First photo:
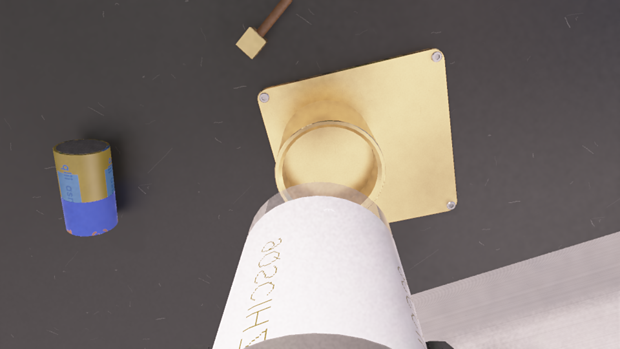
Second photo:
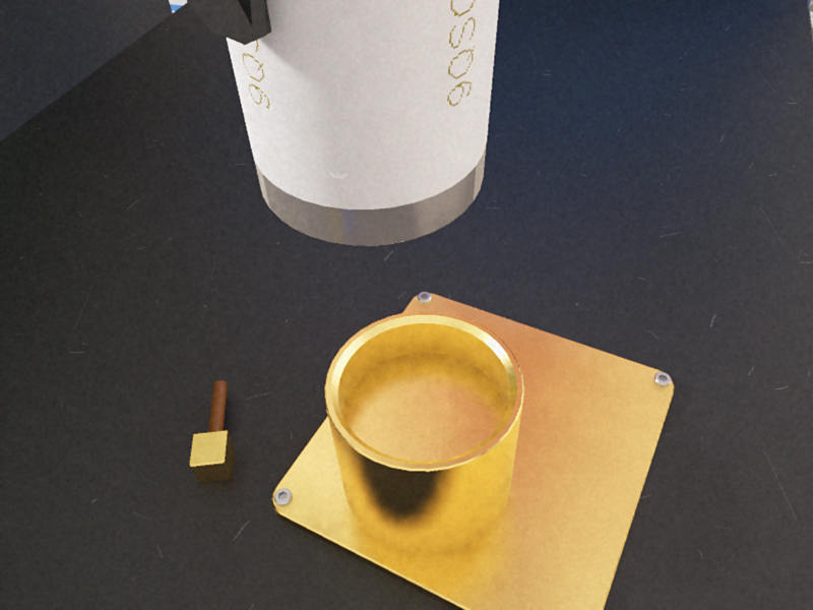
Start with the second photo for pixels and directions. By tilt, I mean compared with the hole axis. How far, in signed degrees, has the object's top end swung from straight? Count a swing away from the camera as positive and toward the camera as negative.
-3°
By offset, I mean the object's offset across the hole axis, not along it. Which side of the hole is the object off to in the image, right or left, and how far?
Left, 10.1 mm
